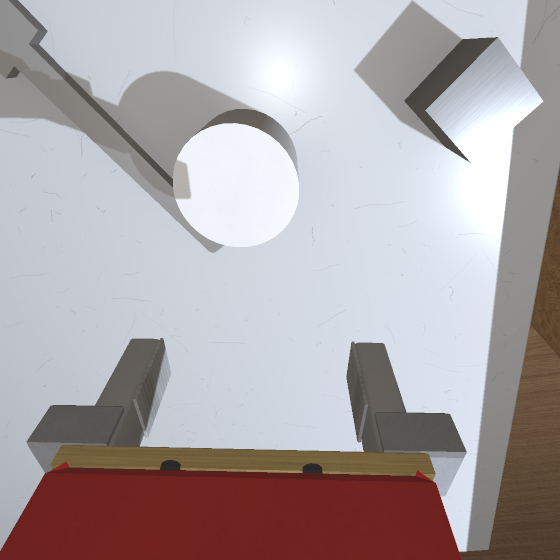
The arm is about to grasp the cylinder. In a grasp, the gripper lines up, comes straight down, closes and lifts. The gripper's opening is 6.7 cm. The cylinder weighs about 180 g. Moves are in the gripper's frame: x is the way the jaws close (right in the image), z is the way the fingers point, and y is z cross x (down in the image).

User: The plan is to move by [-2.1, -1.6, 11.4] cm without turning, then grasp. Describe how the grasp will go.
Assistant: A finger hits the cylinder on the way in.

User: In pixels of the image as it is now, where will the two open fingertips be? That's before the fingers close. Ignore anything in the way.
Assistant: [182, 203] and [291, 204]
